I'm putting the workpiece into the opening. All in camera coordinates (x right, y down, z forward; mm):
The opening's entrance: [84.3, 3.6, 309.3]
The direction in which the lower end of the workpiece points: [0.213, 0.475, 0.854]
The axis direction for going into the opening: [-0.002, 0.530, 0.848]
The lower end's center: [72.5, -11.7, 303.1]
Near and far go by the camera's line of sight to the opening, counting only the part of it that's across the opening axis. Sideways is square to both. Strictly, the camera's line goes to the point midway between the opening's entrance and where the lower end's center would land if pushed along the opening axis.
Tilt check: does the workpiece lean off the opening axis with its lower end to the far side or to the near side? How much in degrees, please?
far side, 8.1 deg
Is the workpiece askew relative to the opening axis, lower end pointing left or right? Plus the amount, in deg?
right, 10.0 deg
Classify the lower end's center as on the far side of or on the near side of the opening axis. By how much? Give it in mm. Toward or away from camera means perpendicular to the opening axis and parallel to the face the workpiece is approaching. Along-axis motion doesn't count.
far side, 4 mm
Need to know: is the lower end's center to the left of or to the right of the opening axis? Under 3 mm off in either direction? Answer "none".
left
